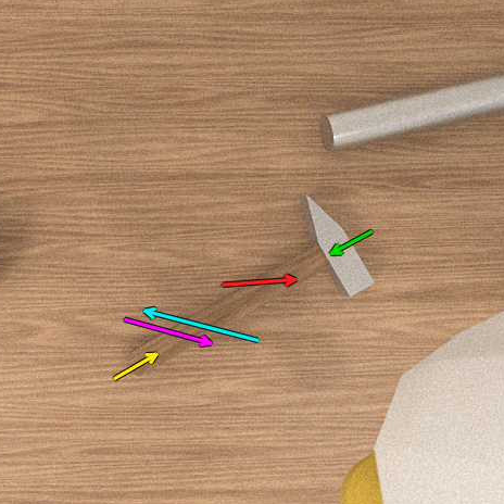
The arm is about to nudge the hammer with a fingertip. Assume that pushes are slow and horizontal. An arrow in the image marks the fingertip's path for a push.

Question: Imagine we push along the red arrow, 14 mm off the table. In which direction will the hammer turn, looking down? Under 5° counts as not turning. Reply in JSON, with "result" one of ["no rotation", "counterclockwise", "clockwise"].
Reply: {"result": "counterclockwise"}
